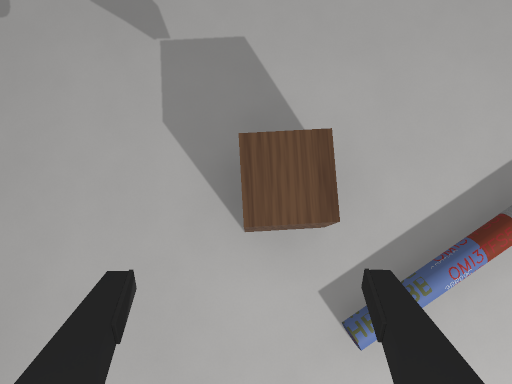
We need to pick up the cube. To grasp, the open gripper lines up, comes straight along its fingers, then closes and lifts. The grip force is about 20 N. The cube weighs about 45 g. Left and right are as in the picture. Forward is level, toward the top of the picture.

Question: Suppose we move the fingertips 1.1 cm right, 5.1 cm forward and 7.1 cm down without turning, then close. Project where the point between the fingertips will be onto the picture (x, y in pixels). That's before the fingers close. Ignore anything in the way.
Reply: (271, 168)

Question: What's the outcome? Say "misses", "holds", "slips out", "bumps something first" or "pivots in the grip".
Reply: holds

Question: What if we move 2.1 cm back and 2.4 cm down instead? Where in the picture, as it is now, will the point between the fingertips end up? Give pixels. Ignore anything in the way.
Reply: (249, 330)

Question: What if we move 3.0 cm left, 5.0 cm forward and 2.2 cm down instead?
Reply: (172, 146)

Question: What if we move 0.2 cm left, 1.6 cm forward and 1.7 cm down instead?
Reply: (244, 233)
